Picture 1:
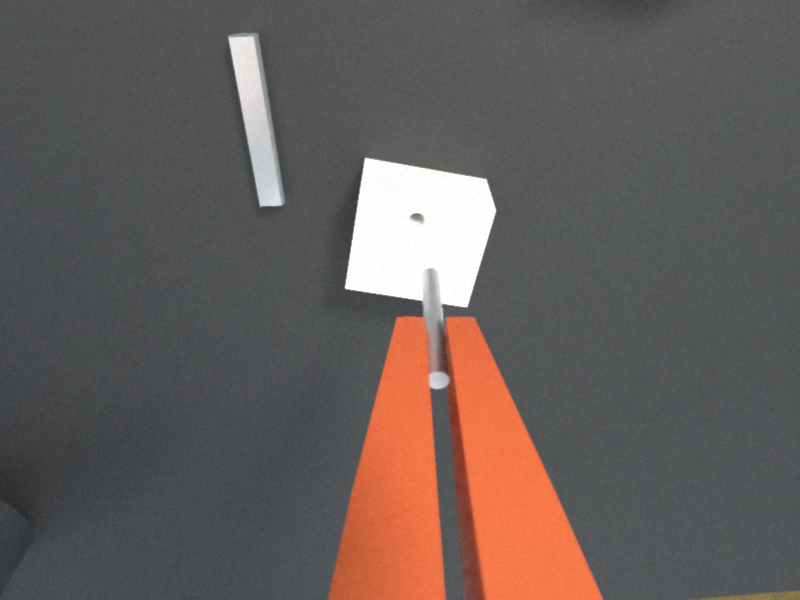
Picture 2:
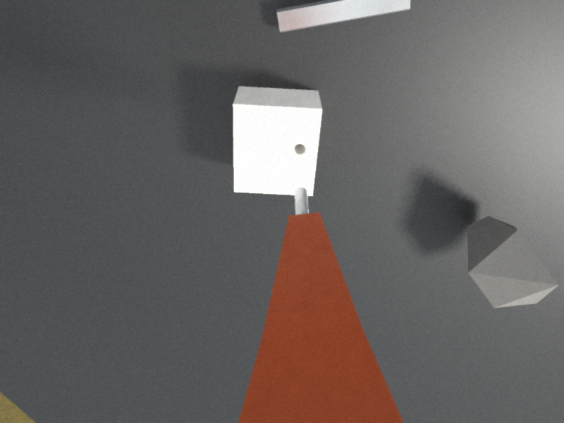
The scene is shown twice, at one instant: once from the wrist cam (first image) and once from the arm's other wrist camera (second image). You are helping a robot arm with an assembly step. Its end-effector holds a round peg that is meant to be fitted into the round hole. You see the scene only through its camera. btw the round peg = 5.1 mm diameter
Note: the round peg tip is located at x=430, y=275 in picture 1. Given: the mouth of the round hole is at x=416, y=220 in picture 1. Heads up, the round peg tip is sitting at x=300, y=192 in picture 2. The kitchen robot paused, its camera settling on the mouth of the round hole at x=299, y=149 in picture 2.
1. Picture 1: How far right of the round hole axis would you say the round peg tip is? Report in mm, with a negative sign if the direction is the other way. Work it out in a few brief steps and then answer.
Tip at x=430, y=275, round hole at x=416, y=220
Gap along the axis ≈ 33.6 mm
Pushed straight in, it lands at x=426, y=223
Its miss has a component of 9.5 px right
Scale that way ≈ 2.98 px/mm
Offset = 9.5 / 2.98 = 3.2 mm
Answer: 3.2
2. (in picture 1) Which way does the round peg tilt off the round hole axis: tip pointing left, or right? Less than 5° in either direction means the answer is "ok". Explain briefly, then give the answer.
Tip at x=430, y=275
30 mm back along its center line: x=434, y=339
If it were straight, that would be at x=434, y=338
The difference has a component of 0.1 px left
At about 4.09 px/mm, that's 0.1 / 4.09 = 0.0 mm
Its tail end leans asin(0.0 / 30) = 0° that way
Answer: ok
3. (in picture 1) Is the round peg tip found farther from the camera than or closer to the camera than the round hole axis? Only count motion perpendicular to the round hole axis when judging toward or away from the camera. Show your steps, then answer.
Picture 1: tip at x=430, y=275, round hole at x=416, y=220
Picture 2: tip at x=300, y=192, round hole at x=299, y=149
Let g be the gap along the axis, d the offset away from picture 1's camera, and s the offset to the right in picture 1
s ≈ 3.2 mm
In picture 1 it looks 15.6 mm out along the axis: 0.44 g + 0.9 d - 0.02 s = 15.6
In picture 2 it looks -0.7 mm across the axis (right is positive): -0.99 d + 0.11 s = -0.7
Solving: g = 33.4 mm, d = 1.1 mm
Answer: farther
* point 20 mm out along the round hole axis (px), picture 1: x=417, y=249
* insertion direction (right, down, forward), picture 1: [0.00, -0.56, 0.83]
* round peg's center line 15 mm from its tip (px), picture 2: x=302, y=212
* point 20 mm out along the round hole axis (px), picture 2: x=300, y=169
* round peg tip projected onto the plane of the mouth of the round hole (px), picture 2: x=298, y=155
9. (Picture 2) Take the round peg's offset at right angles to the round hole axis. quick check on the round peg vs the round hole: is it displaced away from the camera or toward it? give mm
away from the camera, 3.3 mm
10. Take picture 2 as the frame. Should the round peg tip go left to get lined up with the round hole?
no
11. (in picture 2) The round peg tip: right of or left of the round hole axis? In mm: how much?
left, 0.6 mm
